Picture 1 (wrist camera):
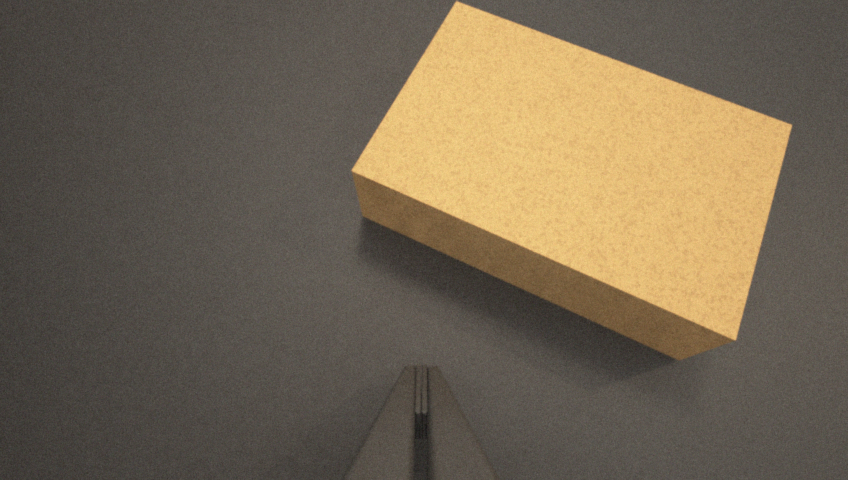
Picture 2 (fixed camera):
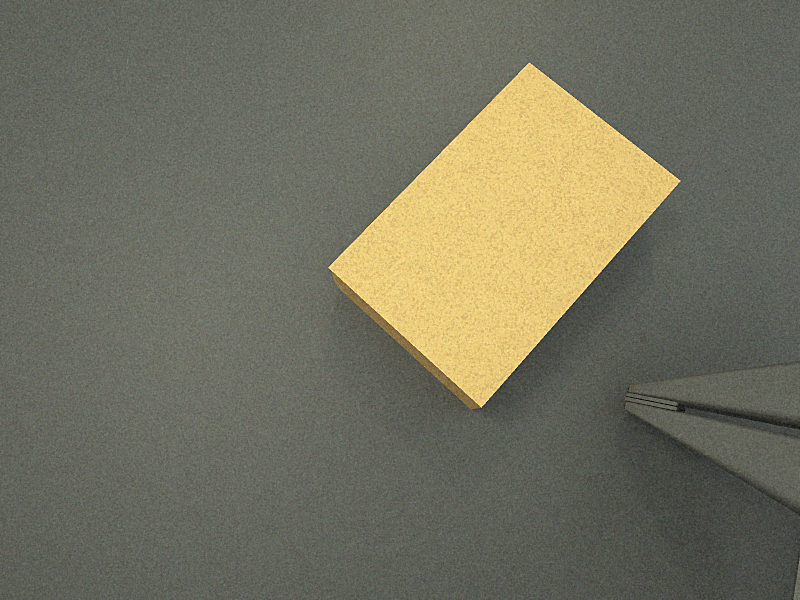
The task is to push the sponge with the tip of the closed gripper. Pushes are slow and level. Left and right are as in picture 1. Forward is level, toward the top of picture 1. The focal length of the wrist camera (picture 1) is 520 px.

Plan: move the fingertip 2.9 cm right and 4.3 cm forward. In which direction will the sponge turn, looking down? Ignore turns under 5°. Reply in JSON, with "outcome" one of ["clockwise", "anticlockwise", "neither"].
{"outcome": "neither"}
